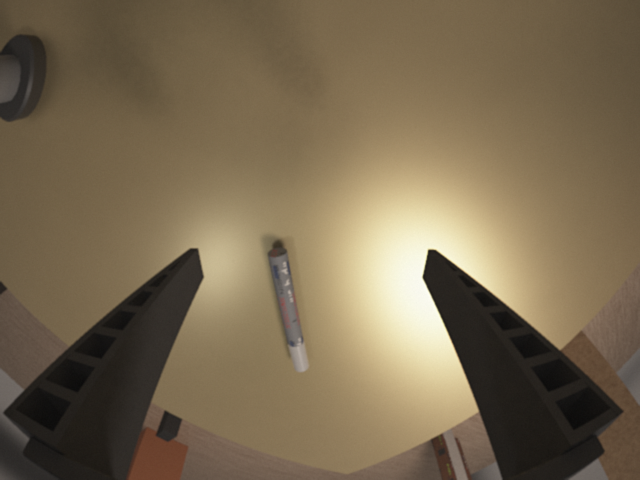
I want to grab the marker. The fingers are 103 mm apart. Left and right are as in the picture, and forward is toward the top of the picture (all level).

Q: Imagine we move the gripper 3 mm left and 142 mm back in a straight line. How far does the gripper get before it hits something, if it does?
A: All the way
